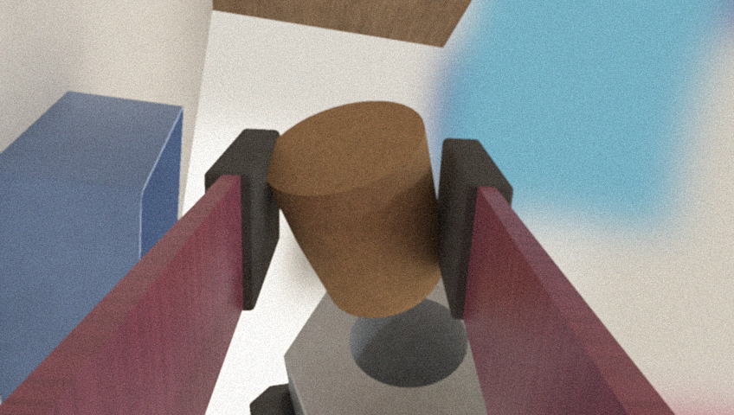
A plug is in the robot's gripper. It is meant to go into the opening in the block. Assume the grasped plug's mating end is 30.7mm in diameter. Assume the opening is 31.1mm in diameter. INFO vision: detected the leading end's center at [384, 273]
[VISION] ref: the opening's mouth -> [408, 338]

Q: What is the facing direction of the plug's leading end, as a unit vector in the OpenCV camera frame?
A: [0.24, 0.77, 0.59]
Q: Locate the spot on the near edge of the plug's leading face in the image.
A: [384, 316]
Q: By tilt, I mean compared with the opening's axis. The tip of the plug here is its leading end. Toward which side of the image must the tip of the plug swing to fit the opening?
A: Left
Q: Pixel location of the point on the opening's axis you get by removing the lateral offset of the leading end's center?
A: [407, 253]
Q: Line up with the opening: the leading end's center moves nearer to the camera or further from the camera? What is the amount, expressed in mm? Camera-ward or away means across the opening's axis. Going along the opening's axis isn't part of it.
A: further, 6.6 mm
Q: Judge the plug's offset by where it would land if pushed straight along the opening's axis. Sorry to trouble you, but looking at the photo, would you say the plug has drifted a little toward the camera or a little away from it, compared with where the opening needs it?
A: toward
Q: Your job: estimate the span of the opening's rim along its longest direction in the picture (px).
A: 118 px
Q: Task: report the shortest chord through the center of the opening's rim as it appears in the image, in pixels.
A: 91 px
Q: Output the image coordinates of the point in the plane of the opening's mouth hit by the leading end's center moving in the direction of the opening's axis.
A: [387, 358]
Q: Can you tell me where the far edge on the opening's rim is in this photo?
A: [406, 296]
